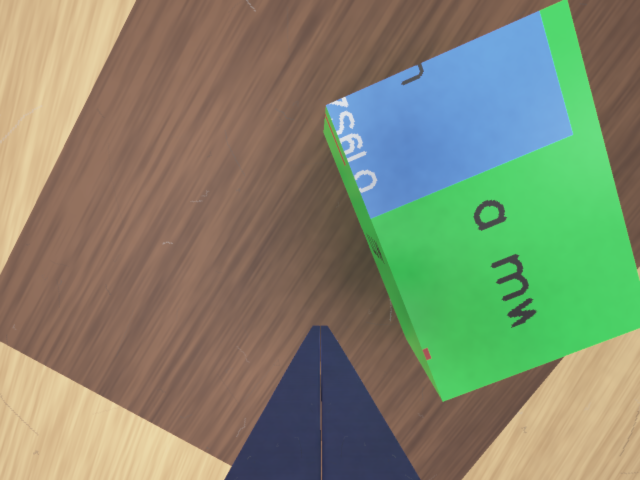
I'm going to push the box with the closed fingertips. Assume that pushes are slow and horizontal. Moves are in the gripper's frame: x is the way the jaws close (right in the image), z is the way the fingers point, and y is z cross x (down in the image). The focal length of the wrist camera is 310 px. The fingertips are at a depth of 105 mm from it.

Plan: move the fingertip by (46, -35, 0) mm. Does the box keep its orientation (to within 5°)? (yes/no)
yes

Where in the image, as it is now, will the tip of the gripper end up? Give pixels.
(461, 234)

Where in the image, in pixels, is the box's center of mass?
(464, 215)

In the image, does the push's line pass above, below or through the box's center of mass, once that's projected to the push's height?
Through it

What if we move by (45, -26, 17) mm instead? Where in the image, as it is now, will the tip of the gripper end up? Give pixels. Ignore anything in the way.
(437, 251)
